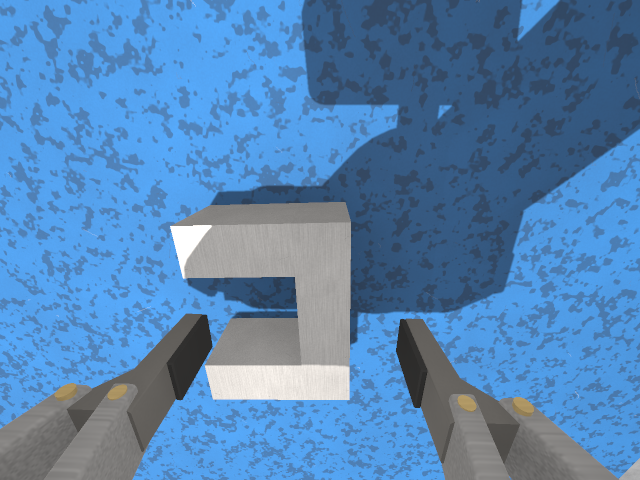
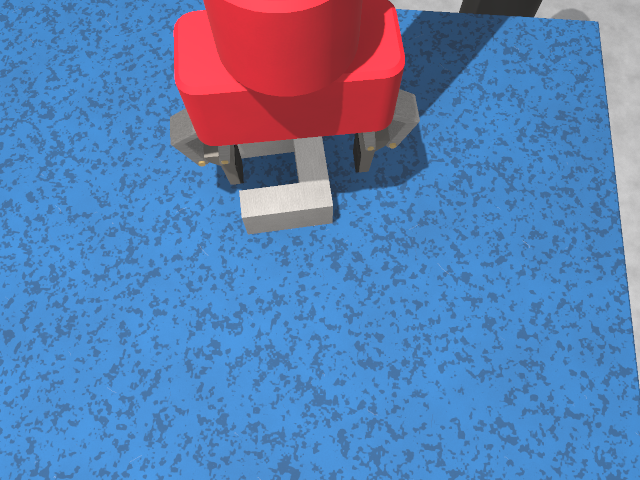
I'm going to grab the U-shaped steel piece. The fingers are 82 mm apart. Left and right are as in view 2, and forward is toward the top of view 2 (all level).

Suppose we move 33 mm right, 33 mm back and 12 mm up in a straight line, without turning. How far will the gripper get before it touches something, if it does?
About 10 mm
